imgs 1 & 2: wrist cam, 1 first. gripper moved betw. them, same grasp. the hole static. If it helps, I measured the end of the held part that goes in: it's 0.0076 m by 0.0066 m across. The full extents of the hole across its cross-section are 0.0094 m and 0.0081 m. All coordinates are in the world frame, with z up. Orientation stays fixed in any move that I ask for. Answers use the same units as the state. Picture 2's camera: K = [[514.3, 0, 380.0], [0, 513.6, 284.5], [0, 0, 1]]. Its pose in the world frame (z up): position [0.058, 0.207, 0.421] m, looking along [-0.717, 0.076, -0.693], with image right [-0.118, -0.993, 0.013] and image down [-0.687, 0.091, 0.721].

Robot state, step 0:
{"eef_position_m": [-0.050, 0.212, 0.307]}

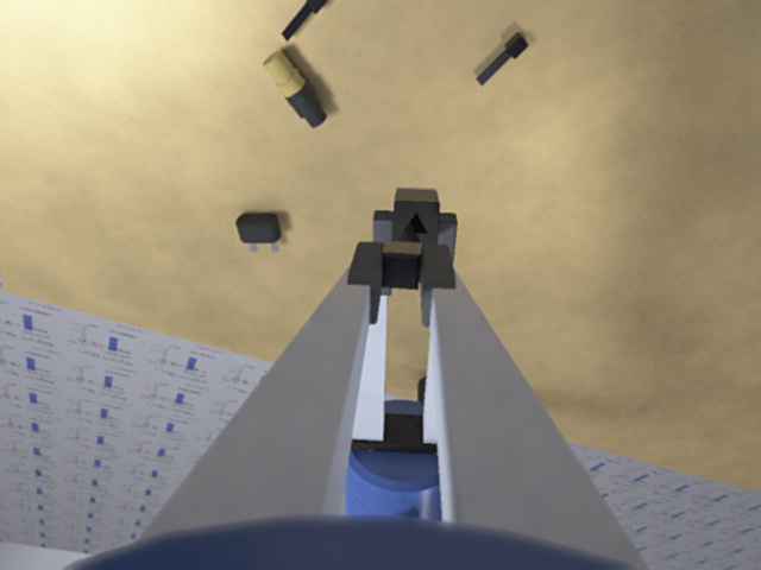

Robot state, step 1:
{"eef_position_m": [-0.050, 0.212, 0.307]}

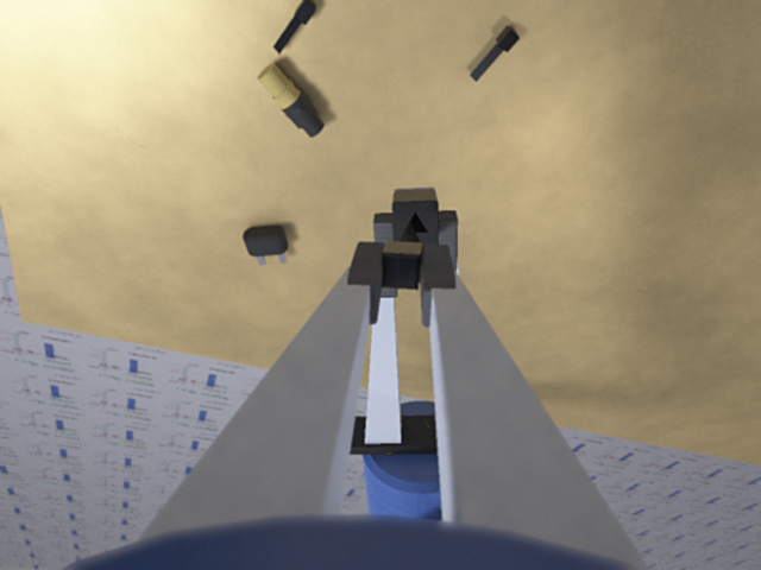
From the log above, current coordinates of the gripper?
[-0.050, 0.212, 0.307]
